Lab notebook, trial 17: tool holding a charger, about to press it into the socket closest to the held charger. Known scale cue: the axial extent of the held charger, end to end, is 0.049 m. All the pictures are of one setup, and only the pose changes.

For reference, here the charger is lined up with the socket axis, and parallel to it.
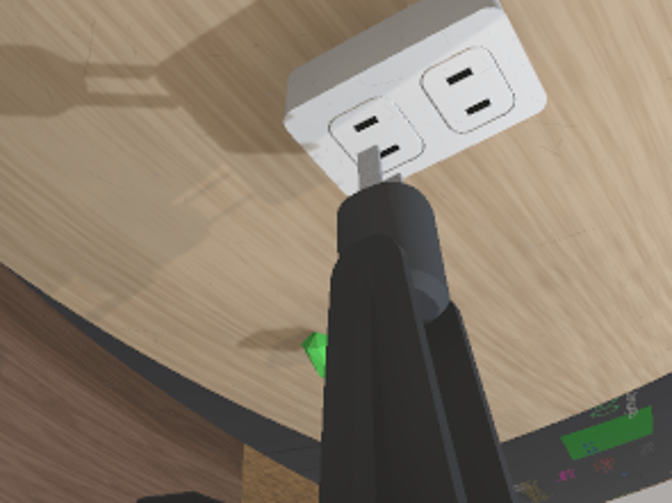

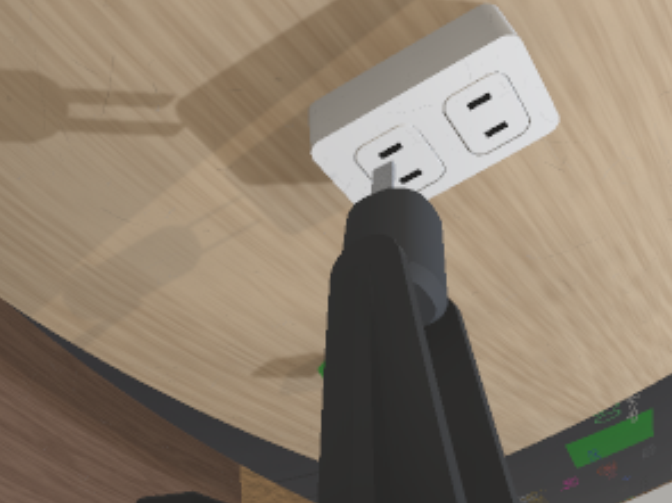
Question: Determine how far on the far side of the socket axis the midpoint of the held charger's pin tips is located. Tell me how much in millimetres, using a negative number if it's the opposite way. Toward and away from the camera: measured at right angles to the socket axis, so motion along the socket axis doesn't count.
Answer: -3.8
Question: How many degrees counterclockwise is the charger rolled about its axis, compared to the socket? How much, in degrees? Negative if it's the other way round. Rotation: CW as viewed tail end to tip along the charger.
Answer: 0

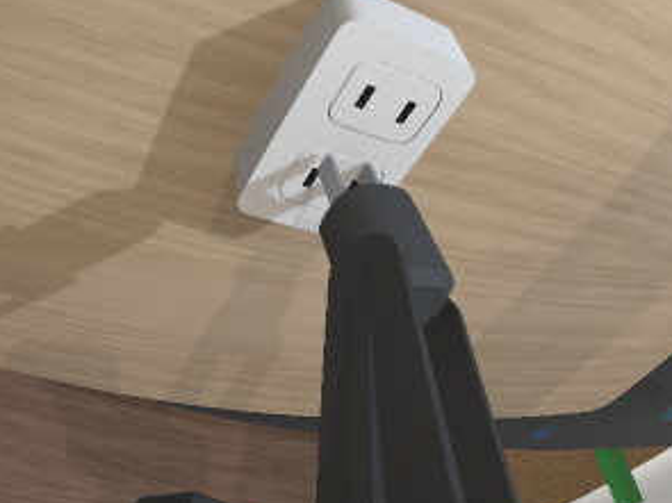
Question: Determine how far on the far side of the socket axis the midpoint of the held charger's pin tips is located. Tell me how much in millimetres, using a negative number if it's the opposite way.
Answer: -7.0
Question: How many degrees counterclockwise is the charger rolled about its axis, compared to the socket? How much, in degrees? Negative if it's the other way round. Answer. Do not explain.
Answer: 0

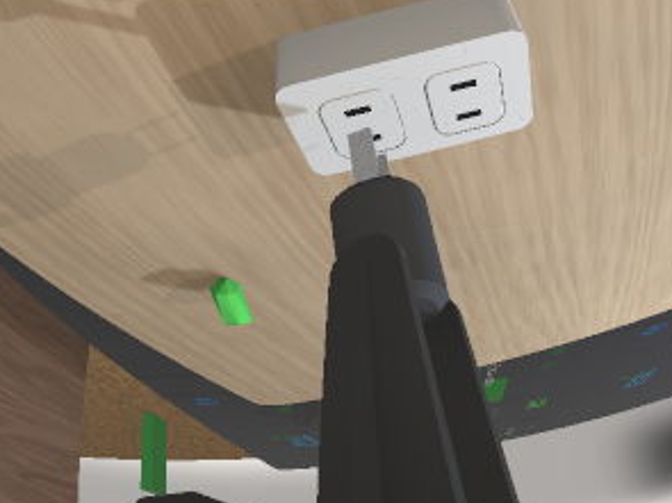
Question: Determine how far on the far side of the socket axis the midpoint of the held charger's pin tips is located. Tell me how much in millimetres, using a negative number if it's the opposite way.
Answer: -4.8
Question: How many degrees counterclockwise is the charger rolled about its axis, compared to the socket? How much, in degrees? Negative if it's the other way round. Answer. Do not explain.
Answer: 6

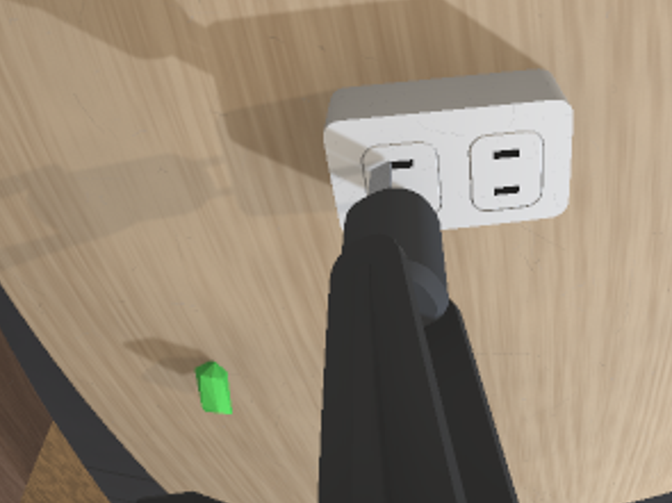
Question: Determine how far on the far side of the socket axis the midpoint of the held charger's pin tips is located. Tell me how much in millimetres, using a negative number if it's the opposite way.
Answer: -0.8
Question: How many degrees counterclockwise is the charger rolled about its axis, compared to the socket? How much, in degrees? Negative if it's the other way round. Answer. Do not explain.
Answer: 24

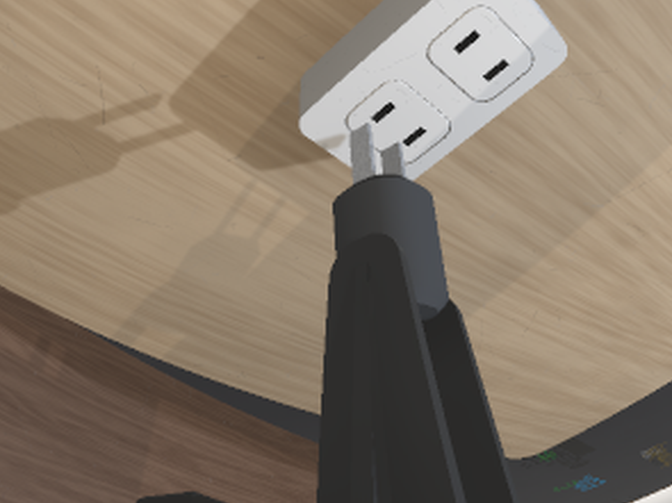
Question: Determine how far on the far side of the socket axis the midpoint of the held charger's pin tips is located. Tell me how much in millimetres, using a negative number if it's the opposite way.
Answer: -3.2
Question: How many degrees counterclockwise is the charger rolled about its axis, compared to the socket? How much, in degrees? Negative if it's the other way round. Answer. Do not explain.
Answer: -3

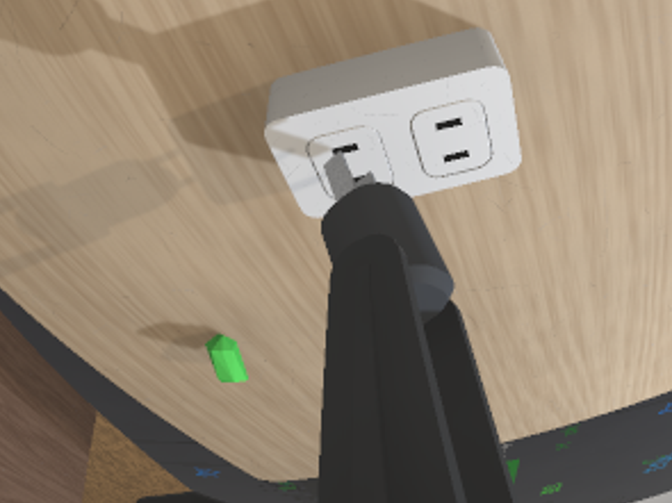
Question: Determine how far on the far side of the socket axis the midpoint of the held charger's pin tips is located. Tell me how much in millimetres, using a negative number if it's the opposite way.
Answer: -5.3
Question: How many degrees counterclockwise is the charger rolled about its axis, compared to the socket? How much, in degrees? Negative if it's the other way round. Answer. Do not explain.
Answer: 26

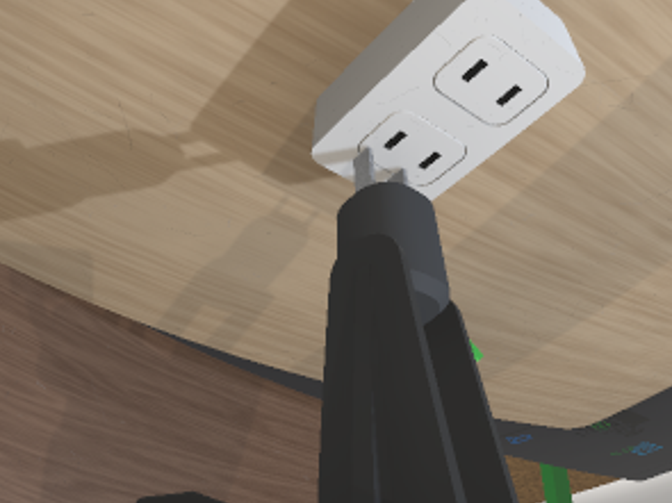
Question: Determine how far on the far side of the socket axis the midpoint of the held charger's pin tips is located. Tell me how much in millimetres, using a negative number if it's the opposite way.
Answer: 4.2
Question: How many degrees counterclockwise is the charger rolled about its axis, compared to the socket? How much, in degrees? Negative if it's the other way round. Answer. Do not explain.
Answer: -3
